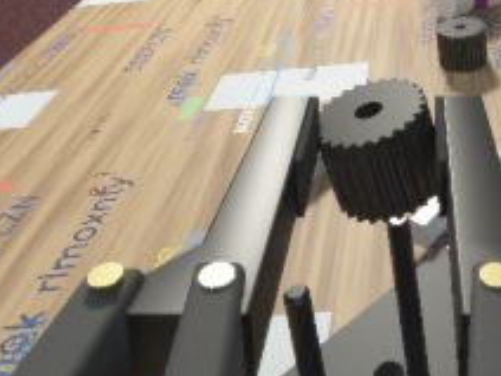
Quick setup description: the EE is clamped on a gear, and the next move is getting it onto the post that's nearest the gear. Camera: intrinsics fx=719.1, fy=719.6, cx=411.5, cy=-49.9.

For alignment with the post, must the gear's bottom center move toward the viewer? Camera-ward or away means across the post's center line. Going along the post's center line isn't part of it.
No

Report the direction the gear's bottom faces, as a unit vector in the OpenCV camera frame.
[0.25, 0.91, 0.33]

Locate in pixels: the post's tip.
[397, 218]

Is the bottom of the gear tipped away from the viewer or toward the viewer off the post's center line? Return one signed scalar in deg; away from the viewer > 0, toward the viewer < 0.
1

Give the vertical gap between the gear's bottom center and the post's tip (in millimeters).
11

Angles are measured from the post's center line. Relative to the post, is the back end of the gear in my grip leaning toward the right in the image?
No

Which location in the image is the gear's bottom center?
[392, 183]

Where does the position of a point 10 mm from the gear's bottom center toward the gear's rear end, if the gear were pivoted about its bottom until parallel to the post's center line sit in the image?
[386, 143]

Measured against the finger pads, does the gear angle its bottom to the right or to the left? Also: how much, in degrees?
15° right

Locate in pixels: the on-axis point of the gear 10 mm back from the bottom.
[379, 145]

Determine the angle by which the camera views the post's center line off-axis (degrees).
52

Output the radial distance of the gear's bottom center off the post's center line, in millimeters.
3
